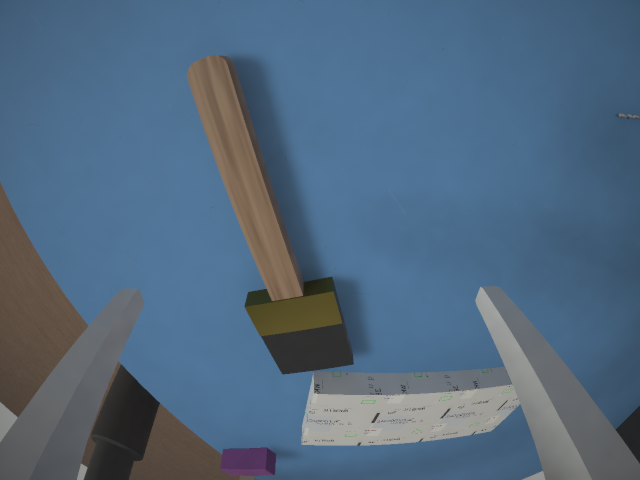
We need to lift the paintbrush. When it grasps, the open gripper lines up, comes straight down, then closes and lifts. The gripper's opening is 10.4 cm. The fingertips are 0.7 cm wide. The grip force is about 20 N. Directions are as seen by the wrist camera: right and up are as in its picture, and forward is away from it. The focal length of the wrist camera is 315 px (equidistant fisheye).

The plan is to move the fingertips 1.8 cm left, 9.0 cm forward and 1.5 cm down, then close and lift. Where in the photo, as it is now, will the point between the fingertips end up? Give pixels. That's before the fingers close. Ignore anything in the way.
(281, 295)

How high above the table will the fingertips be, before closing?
0.6 cm

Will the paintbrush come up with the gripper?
Yes.
